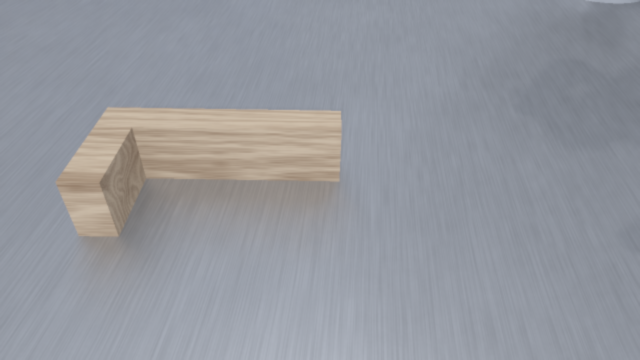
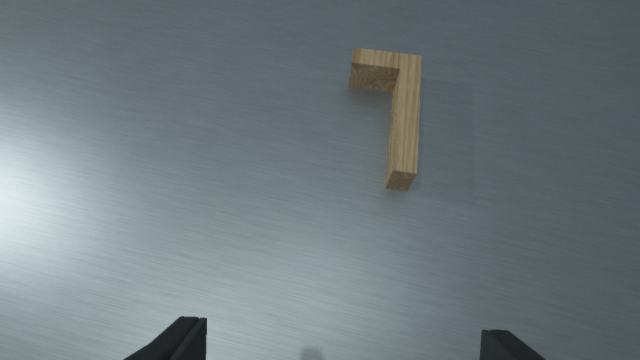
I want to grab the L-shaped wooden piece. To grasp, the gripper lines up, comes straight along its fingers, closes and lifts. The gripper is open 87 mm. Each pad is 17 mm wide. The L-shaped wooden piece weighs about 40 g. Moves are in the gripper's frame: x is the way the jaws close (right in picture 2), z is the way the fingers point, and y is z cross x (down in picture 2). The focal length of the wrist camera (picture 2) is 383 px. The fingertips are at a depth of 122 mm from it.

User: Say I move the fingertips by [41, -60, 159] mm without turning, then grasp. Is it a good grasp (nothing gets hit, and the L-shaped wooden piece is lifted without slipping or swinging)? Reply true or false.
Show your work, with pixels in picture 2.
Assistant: Open fingertips: [330, 158] and [450, 163]
Their height above the table: 13 mm
Way in: clear.
The fingers overlap it by 21 mm from their tips.
Width at the pads: 19 mm
Once gripped, the pads press on it head-on.
Weight: about 40 g
Center of mass: [395, 106]
The pads can hold that.
Answer: true
